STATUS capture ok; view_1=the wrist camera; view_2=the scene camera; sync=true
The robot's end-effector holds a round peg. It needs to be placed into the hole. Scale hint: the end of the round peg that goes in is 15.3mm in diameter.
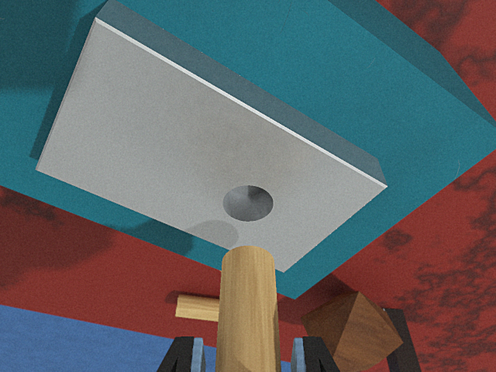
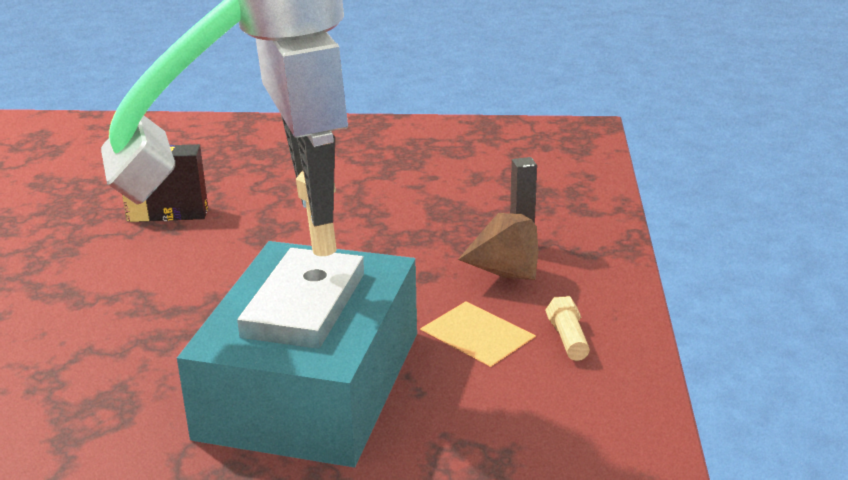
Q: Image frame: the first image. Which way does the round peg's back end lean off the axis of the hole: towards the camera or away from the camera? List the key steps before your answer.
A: Tip at [248, 263]
30 mm back along its center line: [248, 363]
If it were straight, that would be at [247, 366]
The difference has a component of 2.9 px towards the camera
At about 1.89 px/mm, that's 2.9 / 1.89 = 1.5 mm
Its back end leans asin(1.5 / 30) = 3° that way, so its tip points away from the camera
So: towards

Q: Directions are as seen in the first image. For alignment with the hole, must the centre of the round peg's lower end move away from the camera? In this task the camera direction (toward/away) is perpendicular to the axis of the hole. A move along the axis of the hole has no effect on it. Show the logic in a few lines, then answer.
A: The first image: tip at [248, 263], hole at [248, 204]
The second image: tip at [324, 250], hole at [315, 275]
Let g be the gap along the axis, d the offset away from the first image's camera, and s the offset to the right in the first image
s ≈ 0.2 mm
In the first image it looks 17.3 mm out along the axis: 0.7 g + 0.71 d = 17.3
In the second image it looks 7.3 mm across the axis (right is positive): 0.98 d - 0.19 s = 7.3
Solving: g = 17.1 mm, d = 7.5 mm
So: no
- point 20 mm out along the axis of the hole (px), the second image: [312, 248]
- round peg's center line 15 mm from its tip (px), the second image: [321, 230]
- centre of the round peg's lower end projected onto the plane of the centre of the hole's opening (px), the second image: [326, 273]
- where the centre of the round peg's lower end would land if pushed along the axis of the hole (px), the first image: [248, 220]

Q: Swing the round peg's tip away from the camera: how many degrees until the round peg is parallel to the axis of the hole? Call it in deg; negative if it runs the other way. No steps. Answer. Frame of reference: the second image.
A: 0

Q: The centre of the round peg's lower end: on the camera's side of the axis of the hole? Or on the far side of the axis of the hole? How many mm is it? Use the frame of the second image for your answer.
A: far side, 1.7 mm

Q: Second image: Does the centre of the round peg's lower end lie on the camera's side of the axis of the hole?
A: no
